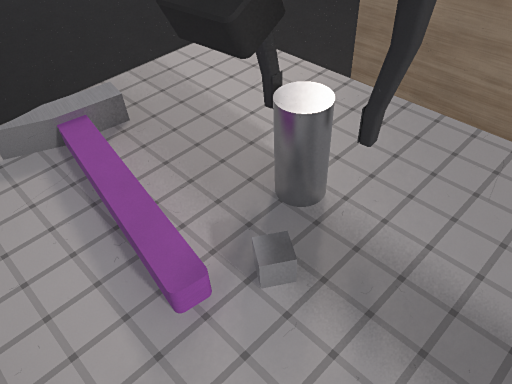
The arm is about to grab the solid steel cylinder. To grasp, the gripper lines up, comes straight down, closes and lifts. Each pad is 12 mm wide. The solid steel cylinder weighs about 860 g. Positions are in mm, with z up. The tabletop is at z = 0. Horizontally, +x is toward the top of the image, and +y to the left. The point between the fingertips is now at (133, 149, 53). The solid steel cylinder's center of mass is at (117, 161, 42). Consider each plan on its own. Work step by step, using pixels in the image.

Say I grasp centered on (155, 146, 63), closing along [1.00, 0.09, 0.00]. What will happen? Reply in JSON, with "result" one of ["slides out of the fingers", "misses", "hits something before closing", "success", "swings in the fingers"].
Open fingertips: (309, 71) and (328, 120)
Their height above the table: 63 mm
Way in: a finger hits the solid steel cylinder at (333, 93).
Answer: {"result": "hits something before closing"}

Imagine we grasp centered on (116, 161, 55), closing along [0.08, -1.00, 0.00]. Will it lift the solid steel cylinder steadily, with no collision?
Open fingertips: (251, 136) and (353, 128)
Their height above the table: 55 mm
Way in: clear.
The fingers overlap it by 29 mm from their tips.
Width at the pads: 40 mm
Once gripped, the pads press on it head-on.
Weight: about 860 g
Center of mass: (301, 147), 1 mm horizontally from the middle of where it's gripped
The pads can hold that.
Answer: Yes

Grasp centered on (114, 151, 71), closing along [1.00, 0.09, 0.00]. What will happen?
Open fingertips: (308, 87) and (329, 146)
Their height above the table: 71 mm
Way in: clear.
The fingers overlap it by 13 mm from their tips.
Width at the pads: 40 mm
Once gripped, the pads press on it about 10° from head-on.
Weight: about 860 g
Center of mass: (301, 147), 10 mm horizontally from the middle of where it's gripped
The pads can hold that.
Answer: It's held firmly, and lifts cleanly.
